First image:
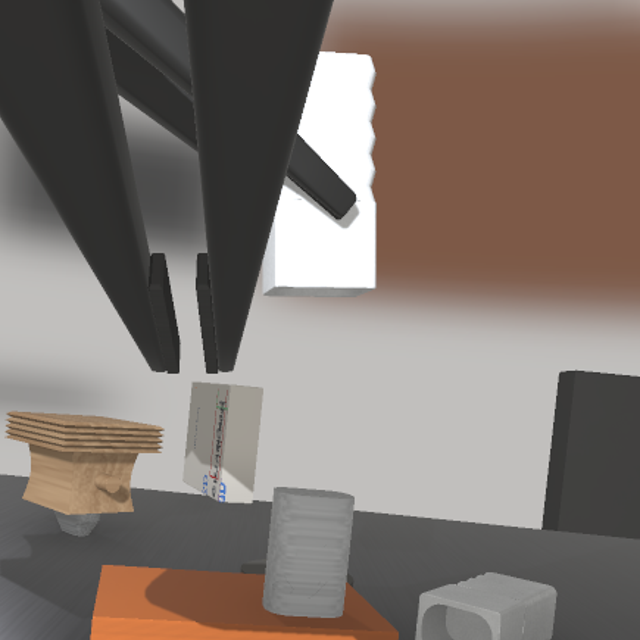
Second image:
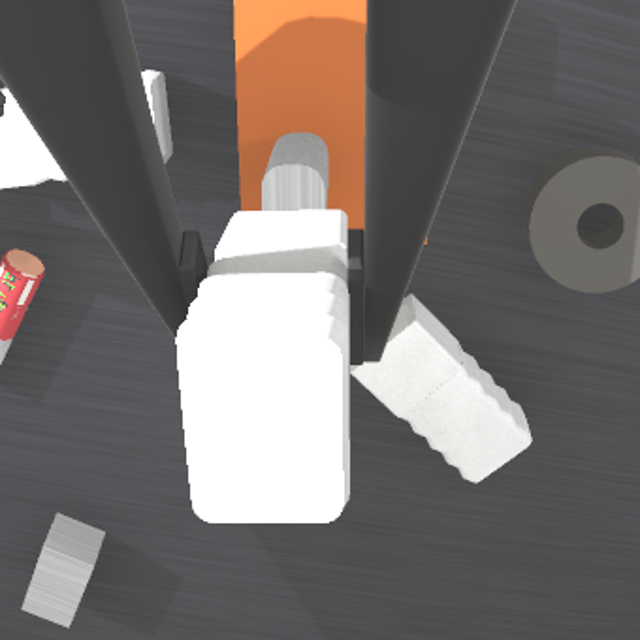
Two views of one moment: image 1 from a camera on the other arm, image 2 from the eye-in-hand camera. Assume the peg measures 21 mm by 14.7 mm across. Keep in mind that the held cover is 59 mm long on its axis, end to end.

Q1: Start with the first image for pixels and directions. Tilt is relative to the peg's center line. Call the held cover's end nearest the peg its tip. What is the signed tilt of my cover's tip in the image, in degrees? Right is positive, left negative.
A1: 6°
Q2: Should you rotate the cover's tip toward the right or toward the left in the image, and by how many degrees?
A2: Toward the left, 6°
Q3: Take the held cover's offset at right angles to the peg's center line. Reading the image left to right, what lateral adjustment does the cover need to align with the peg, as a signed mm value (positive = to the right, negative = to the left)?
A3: +4 mm
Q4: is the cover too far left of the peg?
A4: yes
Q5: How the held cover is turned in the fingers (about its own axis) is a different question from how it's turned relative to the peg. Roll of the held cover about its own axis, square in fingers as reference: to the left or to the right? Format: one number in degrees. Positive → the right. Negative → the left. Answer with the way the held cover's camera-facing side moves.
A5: 0
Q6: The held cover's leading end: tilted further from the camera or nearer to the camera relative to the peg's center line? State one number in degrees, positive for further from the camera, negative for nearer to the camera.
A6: 1
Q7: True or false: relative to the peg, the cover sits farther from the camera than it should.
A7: True
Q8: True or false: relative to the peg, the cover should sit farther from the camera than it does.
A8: False
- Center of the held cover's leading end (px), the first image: [317, 292]
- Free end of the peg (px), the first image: [314, 492]
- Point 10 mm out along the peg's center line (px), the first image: [317, 455]
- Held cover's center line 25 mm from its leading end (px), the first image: [317, 197]
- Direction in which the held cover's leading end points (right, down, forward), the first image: [0.00, 1.00, 0.04]
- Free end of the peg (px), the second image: [293, 207]
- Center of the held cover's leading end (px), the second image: [291, 282]
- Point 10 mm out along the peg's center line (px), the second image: [290, 221]
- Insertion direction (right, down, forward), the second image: [0.00, -0.53, 0.85]
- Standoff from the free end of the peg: 53 mm
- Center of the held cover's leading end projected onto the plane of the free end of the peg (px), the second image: [306, 191]
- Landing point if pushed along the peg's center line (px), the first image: [297, 490]
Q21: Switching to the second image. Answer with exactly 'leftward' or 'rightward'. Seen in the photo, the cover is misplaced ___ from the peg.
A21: rightward
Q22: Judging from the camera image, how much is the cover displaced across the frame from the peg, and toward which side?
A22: 2 mm toward the right
